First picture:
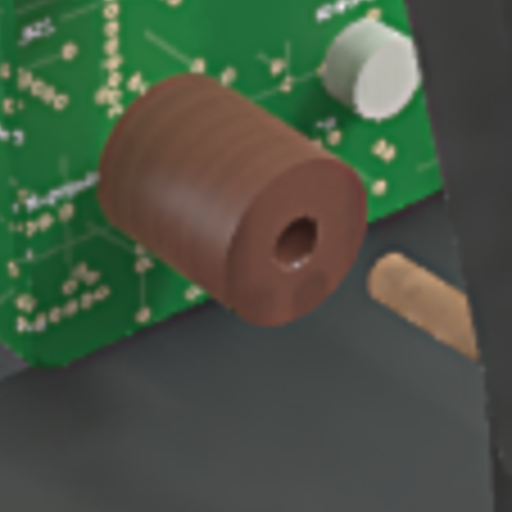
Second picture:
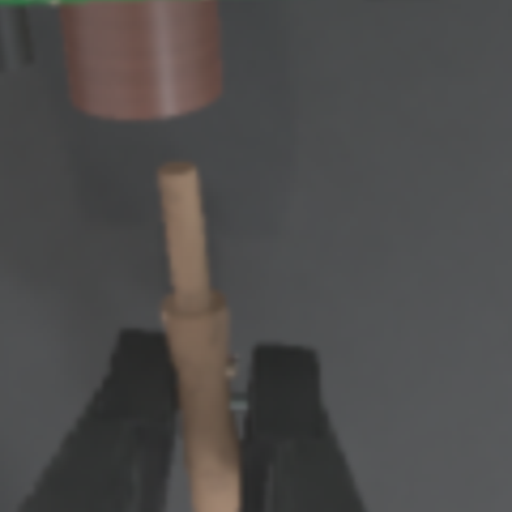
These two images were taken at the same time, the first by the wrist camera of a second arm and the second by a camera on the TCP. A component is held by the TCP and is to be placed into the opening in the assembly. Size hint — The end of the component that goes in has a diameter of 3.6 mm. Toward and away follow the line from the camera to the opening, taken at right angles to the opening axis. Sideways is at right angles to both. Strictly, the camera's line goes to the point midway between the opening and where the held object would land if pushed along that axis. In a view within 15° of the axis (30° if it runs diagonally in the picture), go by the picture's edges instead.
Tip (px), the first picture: x=385, y=275
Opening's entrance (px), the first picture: x=297, y=242
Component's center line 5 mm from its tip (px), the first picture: x=433, y=305
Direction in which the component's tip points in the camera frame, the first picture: [-0.67, -0.42, 0.61]
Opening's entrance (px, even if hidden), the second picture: x=146, y=91
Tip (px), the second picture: x=177, y=168
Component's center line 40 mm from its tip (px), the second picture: x=217, y=496
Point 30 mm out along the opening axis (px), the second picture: x=172, y=369
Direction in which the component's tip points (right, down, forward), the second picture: [-0.09, -0.79, -0.61]
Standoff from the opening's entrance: 7 mm
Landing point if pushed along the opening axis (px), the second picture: x=171, y=90
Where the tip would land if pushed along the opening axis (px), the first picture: x=320, y=231
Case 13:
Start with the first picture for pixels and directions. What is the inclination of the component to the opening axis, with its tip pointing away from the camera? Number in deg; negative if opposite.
-1.8
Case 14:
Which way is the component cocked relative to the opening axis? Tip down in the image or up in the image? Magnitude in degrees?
Down, 1.8°
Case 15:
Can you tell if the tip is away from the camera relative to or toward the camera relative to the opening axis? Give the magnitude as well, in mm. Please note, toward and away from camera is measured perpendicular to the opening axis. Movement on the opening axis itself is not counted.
Away, 2 mm
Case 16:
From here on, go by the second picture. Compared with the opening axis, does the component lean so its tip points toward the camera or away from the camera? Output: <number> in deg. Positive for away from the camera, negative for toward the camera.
0.2
